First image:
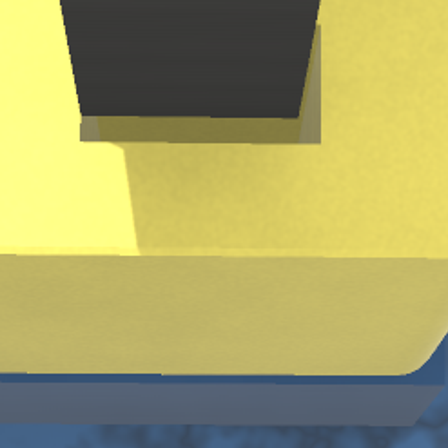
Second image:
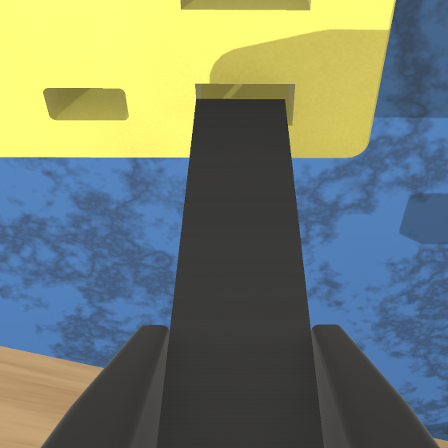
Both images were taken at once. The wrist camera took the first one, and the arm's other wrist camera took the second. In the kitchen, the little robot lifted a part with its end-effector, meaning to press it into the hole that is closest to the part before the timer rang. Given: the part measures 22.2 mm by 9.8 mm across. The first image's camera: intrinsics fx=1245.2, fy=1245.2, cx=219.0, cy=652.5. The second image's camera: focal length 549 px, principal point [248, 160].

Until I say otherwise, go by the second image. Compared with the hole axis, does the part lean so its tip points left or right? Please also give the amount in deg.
0.2° left
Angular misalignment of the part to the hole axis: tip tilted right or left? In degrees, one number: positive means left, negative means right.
0.2
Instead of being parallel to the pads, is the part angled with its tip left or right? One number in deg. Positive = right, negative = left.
0.0
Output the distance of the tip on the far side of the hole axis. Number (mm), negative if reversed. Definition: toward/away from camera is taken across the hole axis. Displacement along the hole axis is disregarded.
0.5
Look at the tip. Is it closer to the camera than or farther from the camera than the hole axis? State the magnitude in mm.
0.5 mm farther
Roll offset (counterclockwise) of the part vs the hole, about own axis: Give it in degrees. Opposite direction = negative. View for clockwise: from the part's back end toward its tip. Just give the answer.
0.0
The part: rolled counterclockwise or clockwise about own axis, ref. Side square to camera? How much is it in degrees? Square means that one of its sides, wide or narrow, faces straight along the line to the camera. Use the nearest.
0.0°
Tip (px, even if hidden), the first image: [189, 73]
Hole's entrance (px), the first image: [201, 82]
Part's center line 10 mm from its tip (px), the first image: [189, 20]
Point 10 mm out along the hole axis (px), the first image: [201, 32]
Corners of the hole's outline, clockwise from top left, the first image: [80, 21], [320, 24], [321, 144], [80, 141]
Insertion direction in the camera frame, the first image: [-0.02, 0.04, 1.00]
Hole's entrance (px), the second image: [245, 105]
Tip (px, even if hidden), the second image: [240, 113]
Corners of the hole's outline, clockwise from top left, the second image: [195, 83], [295, 84], [292, 125], [197, 125]
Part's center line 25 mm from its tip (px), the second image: [240, 178]
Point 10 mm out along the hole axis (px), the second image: [245, 128]
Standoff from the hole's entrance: 3.0 mm
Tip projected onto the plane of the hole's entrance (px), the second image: [240, 106]
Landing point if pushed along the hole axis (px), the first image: [189, 87]
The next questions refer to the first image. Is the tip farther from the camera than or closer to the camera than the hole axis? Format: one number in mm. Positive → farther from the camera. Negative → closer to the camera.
-0.6
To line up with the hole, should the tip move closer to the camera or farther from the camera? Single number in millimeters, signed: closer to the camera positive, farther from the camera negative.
-0.6
